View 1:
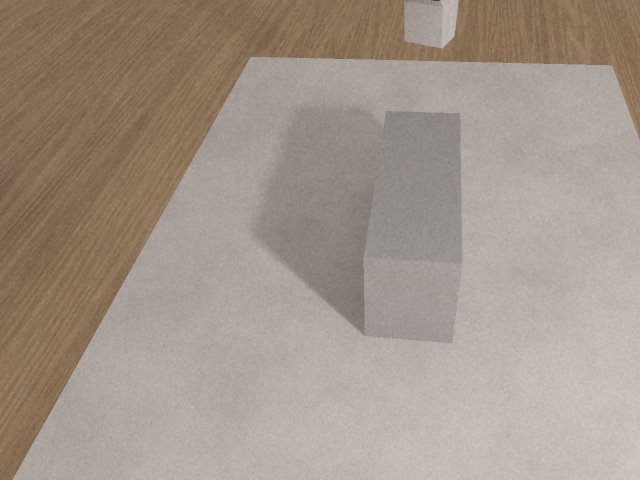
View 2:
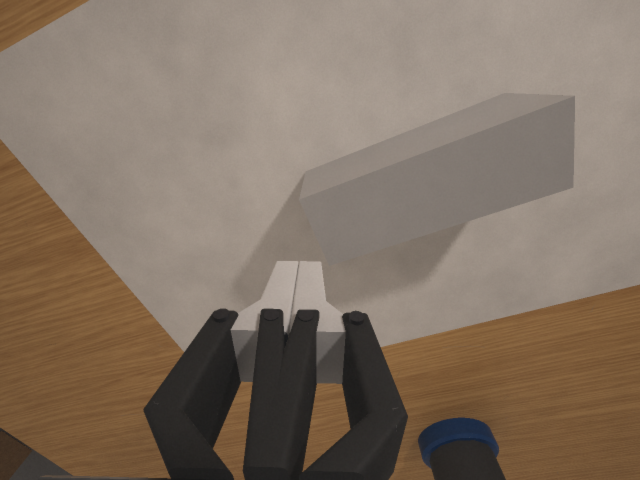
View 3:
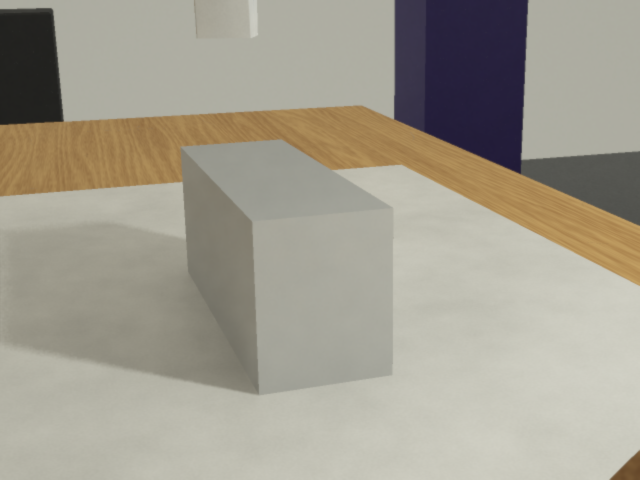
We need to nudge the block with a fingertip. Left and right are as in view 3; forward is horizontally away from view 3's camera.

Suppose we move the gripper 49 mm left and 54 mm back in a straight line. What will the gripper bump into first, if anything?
Nothing
